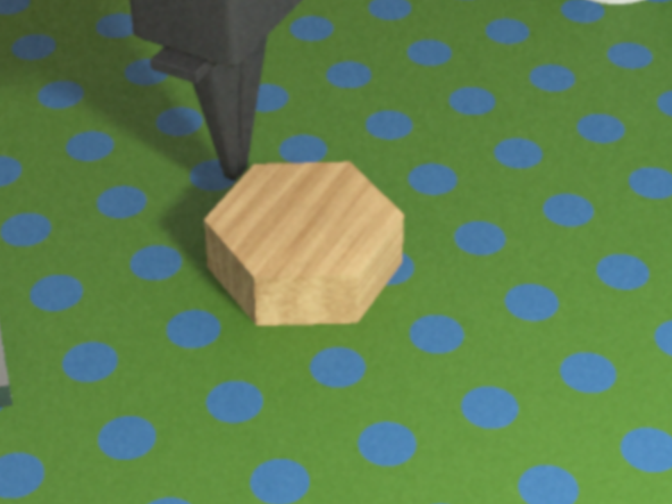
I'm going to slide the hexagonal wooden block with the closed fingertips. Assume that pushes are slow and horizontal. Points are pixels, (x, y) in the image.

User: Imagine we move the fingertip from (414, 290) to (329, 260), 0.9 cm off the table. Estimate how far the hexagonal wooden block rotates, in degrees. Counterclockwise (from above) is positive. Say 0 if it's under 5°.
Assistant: 0

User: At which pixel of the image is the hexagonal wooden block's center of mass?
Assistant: (304, 241)

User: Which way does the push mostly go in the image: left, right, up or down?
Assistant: left
